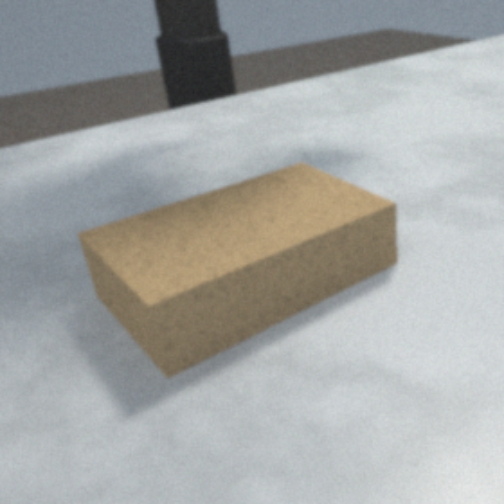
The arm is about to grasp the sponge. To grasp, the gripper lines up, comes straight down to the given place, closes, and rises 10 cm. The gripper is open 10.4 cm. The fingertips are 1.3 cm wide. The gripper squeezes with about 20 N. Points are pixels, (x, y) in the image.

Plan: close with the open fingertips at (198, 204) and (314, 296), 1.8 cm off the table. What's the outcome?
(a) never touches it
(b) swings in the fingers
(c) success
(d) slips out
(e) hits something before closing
c
